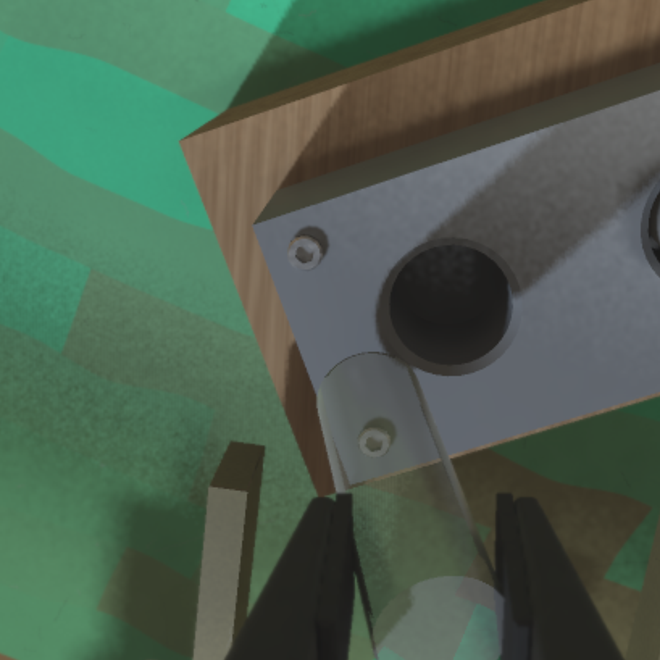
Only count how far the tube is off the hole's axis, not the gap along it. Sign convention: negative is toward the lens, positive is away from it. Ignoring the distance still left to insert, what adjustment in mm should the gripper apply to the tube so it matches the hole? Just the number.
-10

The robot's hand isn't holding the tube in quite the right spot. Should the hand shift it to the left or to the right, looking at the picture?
It should shift it to the right.

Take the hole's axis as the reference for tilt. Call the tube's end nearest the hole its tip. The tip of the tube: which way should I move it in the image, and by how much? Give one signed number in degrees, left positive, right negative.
-11°

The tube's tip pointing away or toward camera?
toward

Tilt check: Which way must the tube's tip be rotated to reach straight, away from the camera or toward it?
The tip must be rotated 9° away from the camera.

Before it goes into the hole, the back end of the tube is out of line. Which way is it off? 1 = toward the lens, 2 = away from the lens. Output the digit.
2
